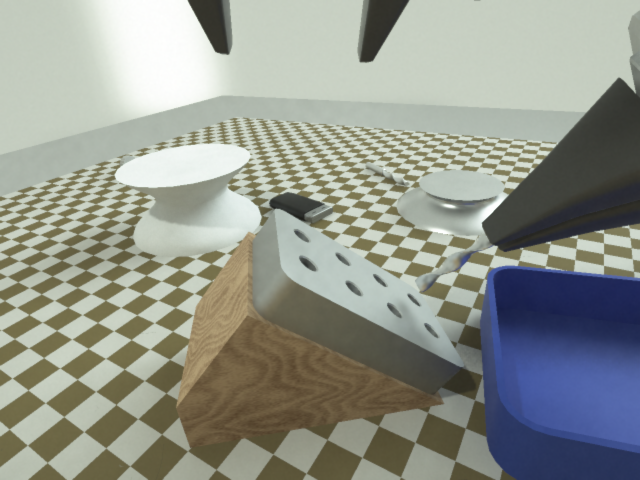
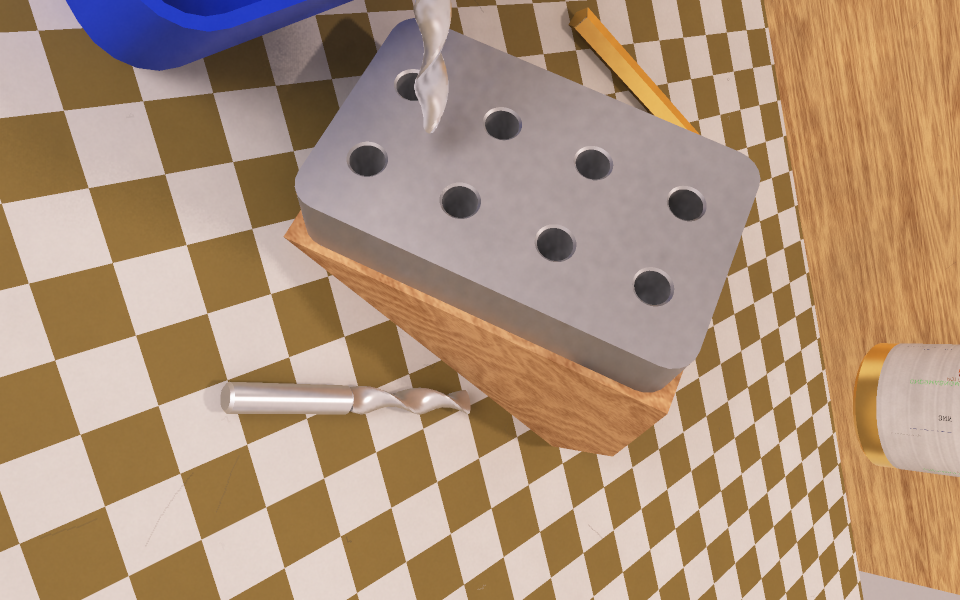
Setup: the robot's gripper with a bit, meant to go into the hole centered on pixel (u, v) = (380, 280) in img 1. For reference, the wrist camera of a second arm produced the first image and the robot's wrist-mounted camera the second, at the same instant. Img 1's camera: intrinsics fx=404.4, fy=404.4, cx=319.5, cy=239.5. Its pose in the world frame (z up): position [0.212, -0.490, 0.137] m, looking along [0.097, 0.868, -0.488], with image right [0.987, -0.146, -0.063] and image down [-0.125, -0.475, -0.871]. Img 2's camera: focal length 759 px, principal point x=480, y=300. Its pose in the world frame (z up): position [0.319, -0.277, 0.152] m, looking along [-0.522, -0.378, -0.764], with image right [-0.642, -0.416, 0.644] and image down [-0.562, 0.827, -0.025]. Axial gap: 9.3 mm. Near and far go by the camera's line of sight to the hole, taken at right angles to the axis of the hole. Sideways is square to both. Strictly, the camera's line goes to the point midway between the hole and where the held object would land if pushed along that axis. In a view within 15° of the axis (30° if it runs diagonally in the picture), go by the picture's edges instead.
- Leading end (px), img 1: x=418, y=286
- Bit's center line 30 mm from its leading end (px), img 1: x=479, y=244
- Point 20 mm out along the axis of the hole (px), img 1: x=410, y=246
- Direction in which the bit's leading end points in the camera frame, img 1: [-0.69, 0.58, 0.44]
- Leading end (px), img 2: x=430, y=122
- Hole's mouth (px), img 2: x=460, y=200
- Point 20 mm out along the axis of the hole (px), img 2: x=466, y=143
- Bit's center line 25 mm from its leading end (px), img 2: x=432, y=7
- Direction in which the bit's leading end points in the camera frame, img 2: [-0.07, 0.58, 0.81]
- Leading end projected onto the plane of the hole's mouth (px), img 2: x=429, y=149
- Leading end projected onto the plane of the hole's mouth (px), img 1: x=404, y=301

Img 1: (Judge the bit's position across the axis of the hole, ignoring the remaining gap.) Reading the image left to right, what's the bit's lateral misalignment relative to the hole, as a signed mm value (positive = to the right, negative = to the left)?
+13.4 mm

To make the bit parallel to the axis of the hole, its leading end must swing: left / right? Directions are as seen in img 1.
Right

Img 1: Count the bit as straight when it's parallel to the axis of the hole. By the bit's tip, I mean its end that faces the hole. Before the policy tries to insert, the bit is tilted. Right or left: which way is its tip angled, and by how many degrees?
Left, 12 degrees

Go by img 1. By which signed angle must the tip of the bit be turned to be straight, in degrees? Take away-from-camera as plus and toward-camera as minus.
-6°

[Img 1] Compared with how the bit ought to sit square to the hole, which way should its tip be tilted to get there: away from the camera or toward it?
Toward it
